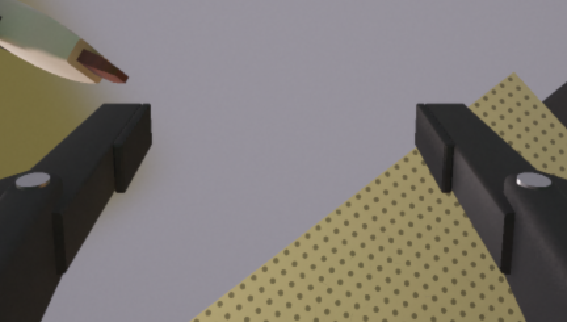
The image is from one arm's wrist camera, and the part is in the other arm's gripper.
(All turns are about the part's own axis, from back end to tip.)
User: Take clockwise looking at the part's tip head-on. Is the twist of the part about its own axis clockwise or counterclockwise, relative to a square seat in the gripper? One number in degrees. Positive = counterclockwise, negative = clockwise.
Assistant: -10.5
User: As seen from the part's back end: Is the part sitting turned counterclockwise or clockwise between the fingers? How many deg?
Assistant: Counterclockwise, 10.5°
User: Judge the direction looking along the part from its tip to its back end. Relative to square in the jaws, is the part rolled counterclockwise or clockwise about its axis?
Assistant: Clockwise
